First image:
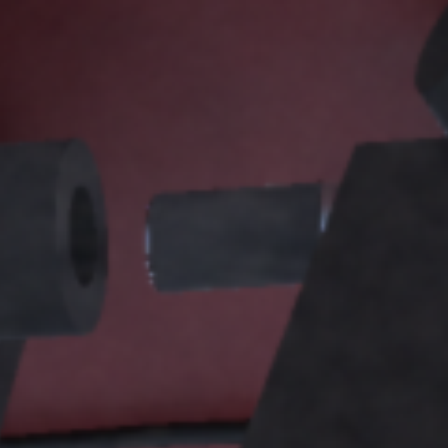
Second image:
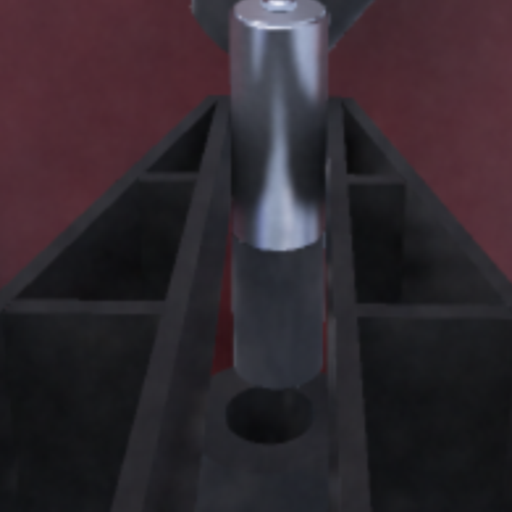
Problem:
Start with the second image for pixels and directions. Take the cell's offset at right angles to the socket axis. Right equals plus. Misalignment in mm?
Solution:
1.0 mm
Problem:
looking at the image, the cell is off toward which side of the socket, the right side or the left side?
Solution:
the right side
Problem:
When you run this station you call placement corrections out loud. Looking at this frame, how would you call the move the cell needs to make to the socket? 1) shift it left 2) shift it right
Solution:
1
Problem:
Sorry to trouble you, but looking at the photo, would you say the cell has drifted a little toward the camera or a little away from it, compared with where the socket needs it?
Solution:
toward
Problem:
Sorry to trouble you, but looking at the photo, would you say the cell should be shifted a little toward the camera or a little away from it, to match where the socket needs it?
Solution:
away
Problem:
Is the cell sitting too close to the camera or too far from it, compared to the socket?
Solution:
Too close
